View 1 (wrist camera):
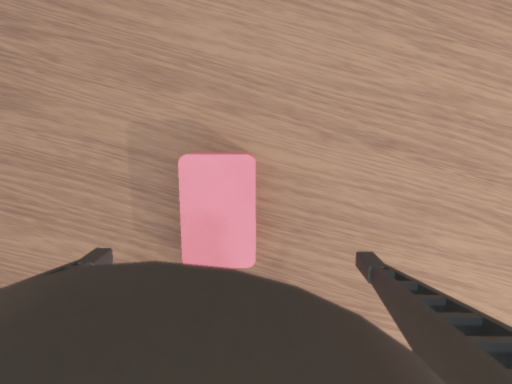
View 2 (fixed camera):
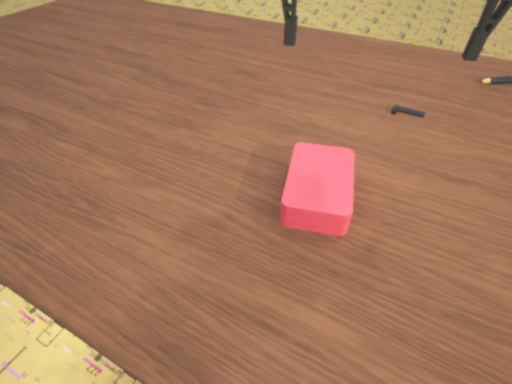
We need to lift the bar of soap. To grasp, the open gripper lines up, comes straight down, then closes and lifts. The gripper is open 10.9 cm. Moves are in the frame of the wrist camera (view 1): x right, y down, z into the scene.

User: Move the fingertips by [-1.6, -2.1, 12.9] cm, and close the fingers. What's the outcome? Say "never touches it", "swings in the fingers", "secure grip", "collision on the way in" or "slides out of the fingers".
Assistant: secure grip

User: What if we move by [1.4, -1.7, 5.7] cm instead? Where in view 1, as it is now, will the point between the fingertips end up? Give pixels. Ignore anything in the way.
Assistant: [262, 211]

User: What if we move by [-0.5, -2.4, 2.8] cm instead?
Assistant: [227, 202]
